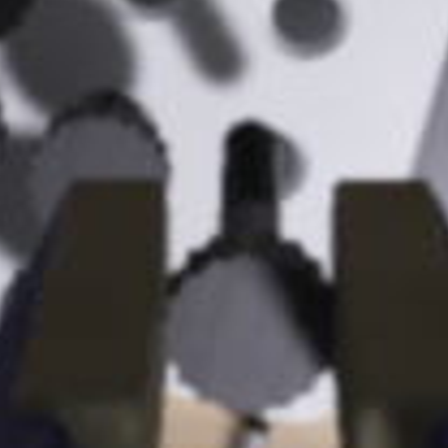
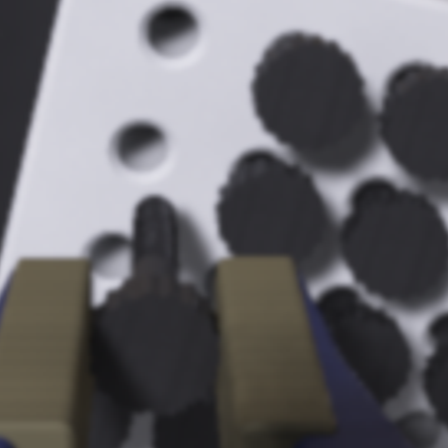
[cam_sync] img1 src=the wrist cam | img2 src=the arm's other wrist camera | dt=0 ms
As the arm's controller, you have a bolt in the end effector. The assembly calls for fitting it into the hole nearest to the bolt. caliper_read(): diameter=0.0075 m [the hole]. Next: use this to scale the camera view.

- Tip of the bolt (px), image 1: (250, 143)
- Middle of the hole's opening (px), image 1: (265, 164)
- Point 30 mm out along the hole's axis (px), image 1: (266, 291)
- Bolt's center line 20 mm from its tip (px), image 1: (250, 228)
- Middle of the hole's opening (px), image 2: (142, 151)
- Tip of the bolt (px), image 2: (154, 213)
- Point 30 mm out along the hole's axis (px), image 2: (141, 238)
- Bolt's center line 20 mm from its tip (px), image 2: (154, 276)
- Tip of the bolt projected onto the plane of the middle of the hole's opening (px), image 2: (154, 190)
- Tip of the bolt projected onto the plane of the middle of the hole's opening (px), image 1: (250, 113)

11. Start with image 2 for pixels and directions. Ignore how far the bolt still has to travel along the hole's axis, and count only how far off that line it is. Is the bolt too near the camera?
No

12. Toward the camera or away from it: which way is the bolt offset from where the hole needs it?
Away

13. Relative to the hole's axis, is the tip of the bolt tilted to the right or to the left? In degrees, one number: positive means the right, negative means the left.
0

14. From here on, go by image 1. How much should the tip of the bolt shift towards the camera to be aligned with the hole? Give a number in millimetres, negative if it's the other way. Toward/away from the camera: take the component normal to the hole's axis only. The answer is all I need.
-5.8

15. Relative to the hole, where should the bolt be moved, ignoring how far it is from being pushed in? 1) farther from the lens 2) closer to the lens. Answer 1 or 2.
1
